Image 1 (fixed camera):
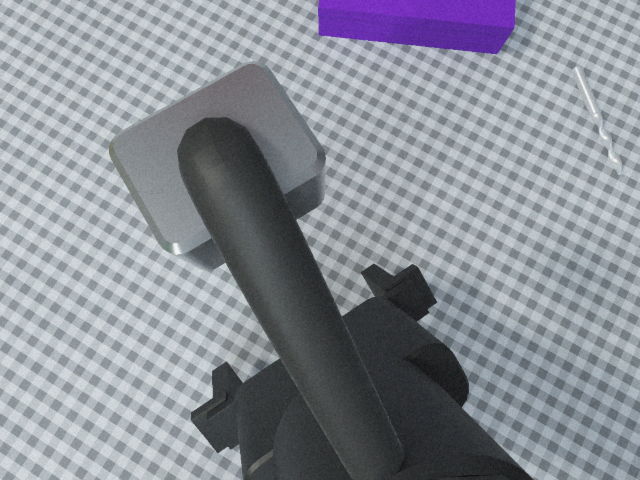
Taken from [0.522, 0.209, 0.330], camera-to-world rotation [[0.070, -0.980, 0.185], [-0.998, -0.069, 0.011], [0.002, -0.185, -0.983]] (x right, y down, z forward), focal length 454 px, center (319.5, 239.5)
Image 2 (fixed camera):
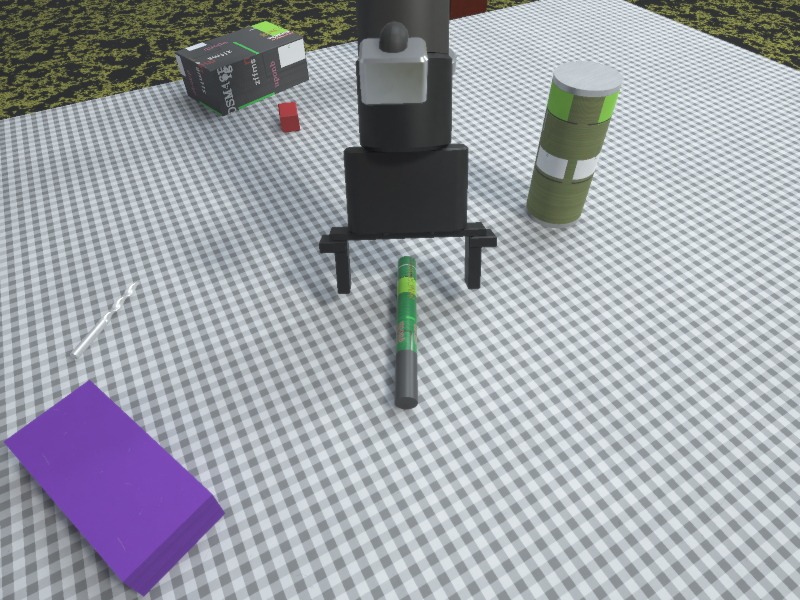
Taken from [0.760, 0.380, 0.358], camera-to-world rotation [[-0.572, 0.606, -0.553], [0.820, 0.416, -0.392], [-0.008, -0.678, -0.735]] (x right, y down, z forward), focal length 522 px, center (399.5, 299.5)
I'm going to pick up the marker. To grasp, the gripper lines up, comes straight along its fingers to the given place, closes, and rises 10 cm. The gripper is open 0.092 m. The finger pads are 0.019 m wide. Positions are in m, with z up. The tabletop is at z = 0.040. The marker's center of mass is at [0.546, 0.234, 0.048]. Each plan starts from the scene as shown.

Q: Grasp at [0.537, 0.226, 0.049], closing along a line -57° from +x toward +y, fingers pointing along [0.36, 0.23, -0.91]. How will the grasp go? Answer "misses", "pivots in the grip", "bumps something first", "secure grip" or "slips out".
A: secure grip

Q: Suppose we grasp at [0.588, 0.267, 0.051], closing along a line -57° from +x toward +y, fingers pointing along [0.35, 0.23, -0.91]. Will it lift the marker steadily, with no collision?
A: Yes

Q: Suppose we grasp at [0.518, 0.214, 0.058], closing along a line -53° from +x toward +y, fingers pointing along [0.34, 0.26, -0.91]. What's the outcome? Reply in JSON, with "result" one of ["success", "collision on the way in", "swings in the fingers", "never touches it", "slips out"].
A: {"result": "slips out"}
